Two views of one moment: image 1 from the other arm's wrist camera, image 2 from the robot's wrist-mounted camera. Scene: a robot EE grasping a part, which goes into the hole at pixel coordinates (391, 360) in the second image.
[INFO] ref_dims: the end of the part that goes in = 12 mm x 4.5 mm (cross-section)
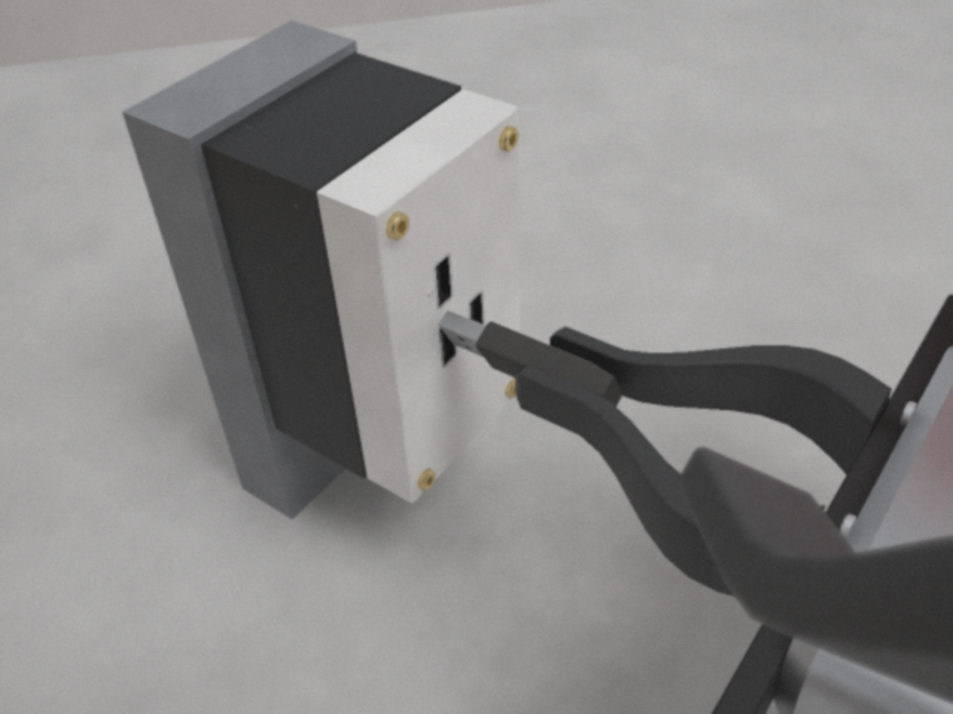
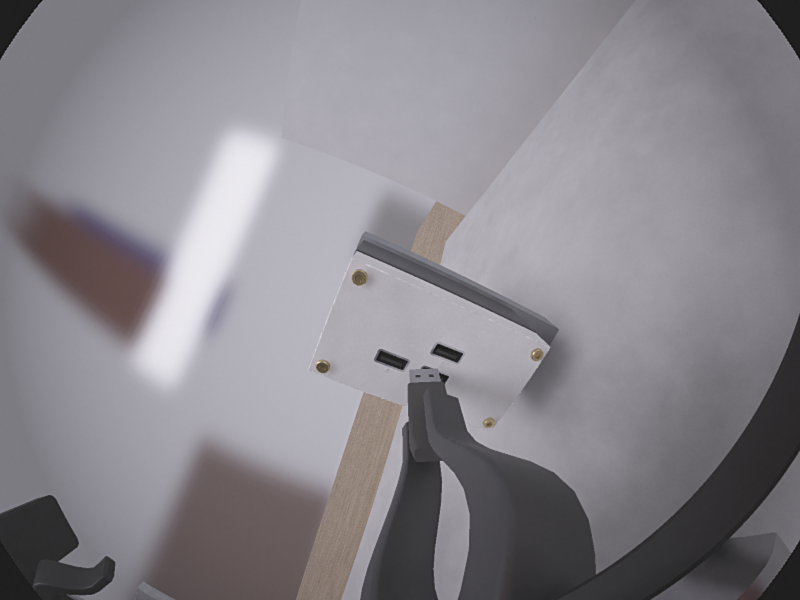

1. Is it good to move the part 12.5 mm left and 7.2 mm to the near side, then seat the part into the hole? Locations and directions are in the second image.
No. Turn the part 26° clockwise, as seen from its rear end. Then make that move, and push it straight in.

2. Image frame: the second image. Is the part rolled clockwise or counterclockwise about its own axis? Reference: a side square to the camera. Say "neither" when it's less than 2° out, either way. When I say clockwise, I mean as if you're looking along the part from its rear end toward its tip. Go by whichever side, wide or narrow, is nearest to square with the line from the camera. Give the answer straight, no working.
clockwise

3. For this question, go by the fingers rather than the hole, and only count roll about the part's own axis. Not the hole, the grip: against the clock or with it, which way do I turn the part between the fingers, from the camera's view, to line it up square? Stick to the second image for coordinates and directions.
with

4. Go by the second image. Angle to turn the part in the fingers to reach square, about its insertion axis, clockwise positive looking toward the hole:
+26°
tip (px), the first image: (450, 327)
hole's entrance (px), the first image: (443, 281)
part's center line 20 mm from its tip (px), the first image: (517, 356)
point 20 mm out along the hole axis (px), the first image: (512, 311)
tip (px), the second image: (423, 373)
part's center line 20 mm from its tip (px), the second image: (427, 402)
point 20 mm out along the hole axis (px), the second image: (392, 388)
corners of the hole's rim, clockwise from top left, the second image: (380, 350), (408, 361), (403, 370), (375, 360)
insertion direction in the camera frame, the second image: [-0.03, -0.31, 0.95]
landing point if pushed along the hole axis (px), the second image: (423, 371)
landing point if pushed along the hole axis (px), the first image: (447, 326)
